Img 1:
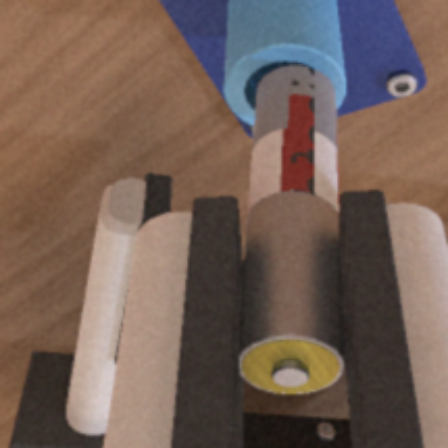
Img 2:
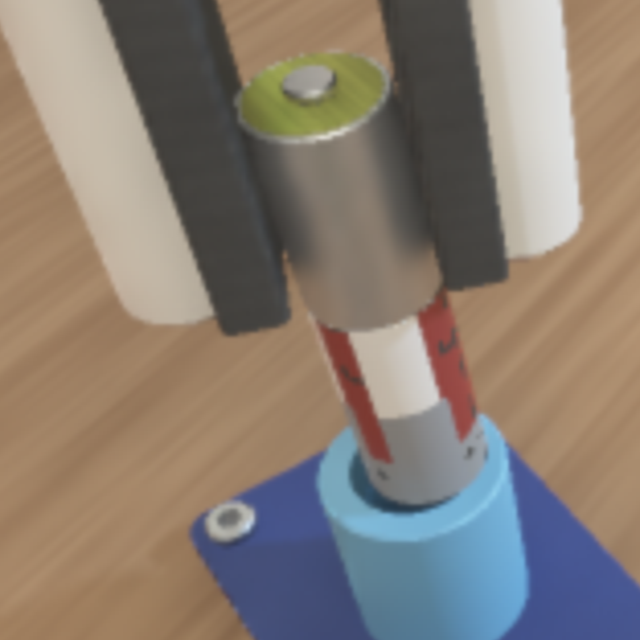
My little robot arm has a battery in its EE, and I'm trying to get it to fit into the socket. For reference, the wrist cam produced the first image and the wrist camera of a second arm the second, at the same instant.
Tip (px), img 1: (296, 93)
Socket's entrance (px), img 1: (285, 91)
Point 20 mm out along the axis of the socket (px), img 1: (288, 180)
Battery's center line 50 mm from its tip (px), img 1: (290, 368)
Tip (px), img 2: (428, 459)
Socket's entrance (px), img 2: (412, 464)
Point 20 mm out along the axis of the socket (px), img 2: (381, 342)
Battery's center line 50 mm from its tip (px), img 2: (312, 91)
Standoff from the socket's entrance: 0.05 cm
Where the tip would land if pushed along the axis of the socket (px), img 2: (429, 461)
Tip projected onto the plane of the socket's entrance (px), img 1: (296, 91)

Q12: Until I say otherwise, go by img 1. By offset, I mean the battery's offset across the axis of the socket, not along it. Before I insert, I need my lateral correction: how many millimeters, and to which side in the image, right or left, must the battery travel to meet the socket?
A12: 2.0 mm, left

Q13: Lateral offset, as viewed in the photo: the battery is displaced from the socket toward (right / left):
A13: Right

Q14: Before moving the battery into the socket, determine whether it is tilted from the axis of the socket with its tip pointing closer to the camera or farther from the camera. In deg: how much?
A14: Farther, 0.7 degrees

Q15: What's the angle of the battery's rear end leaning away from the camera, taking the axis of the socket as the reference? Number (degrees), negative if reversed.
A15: -0.7

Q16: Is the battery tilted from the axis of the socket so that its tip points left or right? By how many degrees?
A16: Right, 2.8 degrees

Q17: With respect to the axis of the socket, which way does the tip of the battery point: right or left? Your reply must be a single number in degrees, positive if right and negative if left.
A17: 2.8
